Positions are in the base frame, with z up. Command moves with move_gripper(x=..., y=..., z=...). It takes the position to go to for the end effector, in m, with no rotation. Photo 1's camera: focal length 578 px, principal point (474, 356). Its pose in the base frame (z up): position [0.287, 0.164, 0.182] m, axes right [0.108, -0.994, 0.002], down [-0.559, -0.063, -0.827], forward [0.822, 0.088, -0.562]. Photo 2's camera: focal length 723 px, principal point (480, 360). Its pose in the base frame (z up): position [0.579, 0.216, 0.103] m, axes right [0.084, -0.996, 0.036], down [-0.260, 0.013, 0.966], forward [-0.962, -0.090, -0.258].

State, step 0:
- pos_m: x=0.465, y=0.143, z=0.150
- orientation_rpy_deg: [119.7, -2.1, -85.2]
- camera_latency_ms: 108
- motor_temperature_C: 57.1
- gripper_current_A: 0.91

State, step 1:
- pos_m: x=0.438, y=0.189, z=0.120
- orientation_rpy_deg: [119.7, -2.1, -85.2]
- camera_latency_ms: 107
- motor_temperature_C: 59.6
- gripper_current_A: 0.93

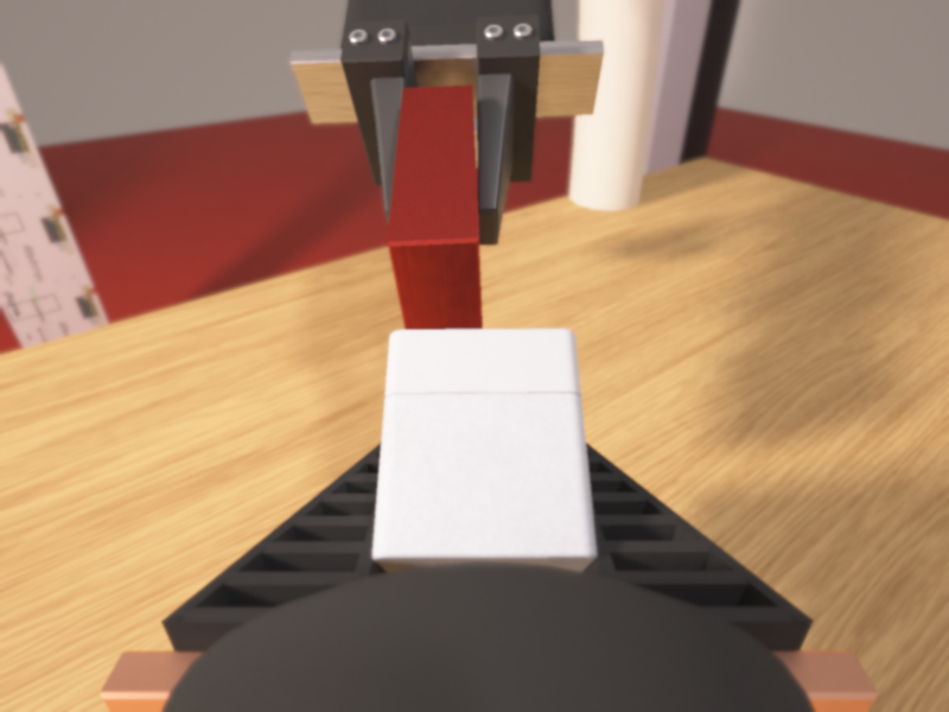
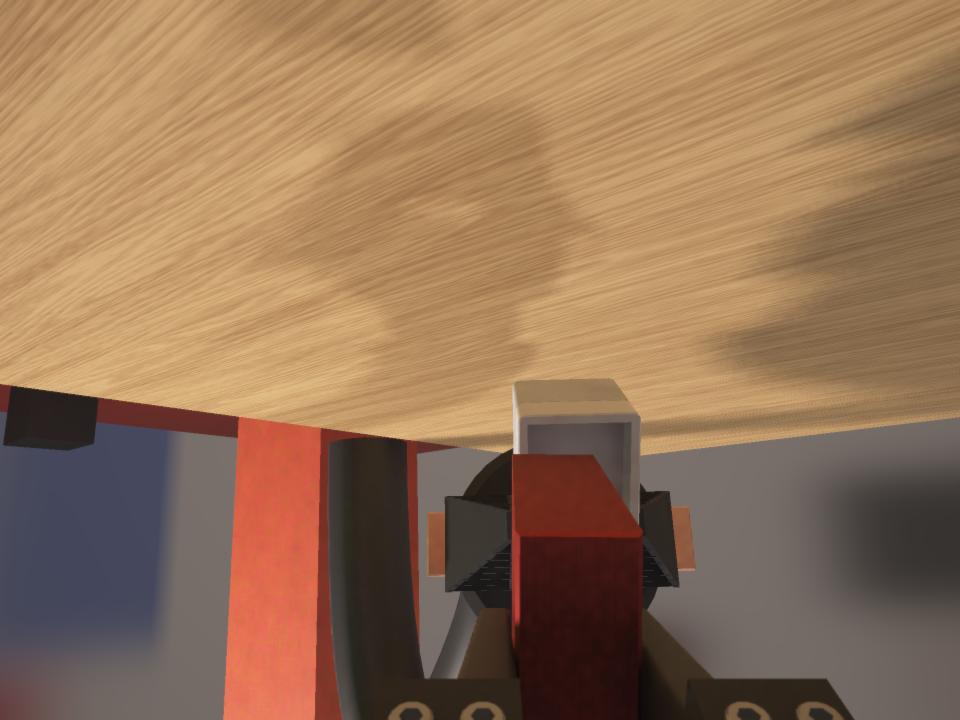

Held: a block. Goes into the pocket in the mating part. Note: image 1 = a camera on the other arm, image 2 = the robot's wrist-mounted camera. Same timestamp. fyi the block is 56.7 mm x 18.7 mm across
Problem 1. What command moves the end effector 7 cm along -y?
move_gripper(x=0.438, y=0.119, z=0.120)
